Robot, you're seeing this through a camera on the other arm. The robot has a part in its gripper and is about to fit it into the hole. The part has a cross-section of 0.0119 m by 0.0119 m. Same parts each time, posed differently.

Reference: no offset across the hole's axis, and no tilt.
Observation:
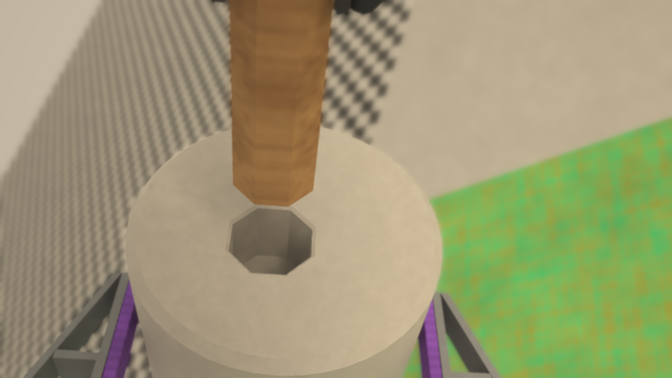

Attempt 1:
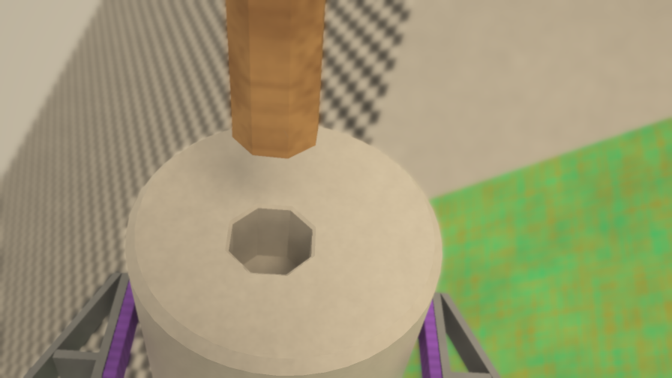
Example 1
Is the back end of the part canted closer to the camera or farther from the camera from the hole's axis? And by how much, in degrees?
Farther, 5°
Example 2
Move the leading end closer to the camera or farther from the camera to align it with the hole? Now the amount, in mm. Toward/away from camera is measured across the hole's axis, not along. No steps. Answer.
Closer, 2 mm
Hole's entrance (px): [271, 238]

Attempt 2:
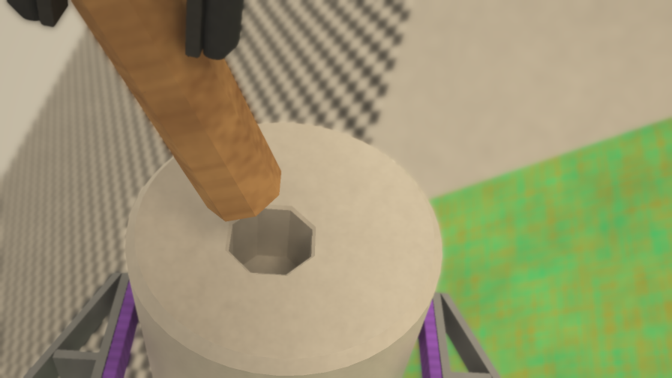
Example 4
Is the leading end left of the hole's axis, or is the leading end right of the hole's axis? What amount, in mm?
Left, 5 mm
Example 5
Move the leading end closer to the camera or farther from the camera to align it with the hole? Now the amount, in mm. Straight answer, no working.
Closer, 1 mm
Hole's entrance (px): [271, 238]

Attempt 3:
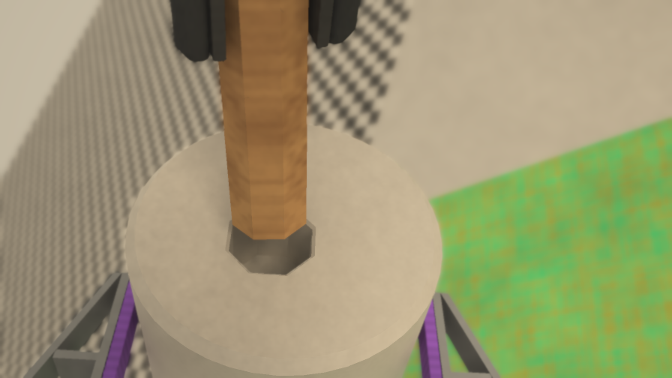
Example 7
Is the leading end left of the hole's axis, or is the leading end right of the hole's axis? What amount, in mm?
0 mm
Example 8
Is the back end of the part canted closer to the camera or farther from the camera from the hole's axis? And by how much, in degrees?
Farther, 7°
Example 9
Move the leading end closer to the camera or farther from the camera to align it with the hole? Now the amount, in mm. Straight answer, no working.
Closer, 1 mm
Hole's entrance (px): [271, 238]

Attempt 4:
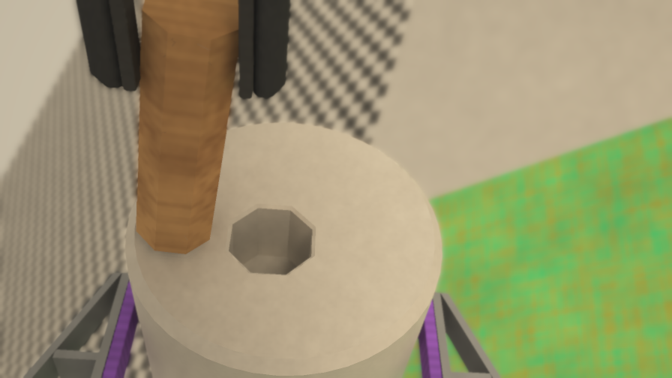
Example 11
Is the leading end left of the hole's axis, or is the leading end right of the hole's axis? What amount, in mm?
Left, 16 mm
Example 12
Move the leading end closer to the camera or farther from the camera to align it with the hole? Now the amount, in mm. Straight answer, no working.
Closer, 3 mm
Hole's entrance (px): [271, 238]

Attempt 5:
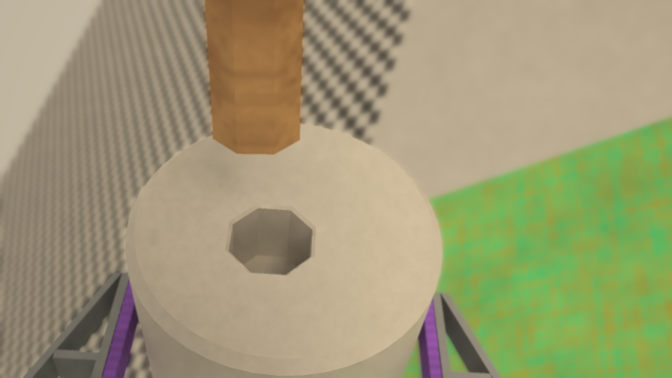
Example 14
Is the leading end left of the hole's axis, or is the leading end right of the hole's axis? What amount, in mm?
Left, 3 mm
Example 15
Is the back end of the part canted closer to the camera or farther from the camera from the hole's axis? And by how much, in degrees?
Farther, 10°
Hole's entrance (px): [271, 238]

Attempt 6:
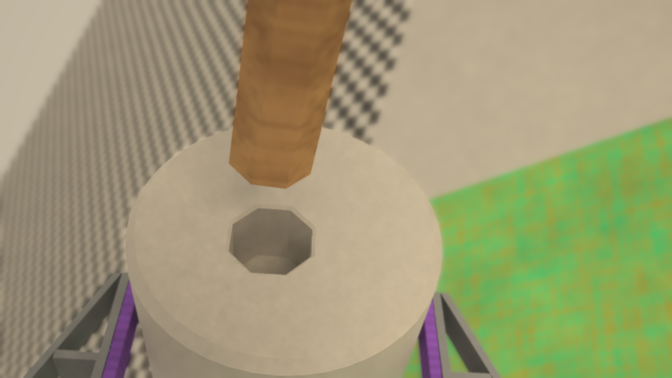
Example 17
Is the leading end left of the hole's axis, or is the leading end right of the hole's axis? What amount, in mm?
Left, 1 mm
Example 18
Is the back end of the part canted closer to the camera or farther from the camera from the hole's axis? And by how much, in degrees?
0°
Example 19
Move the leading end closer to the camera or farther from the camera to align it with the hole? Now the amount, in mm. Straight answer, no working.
0 mm
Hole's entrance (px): [271, 238]
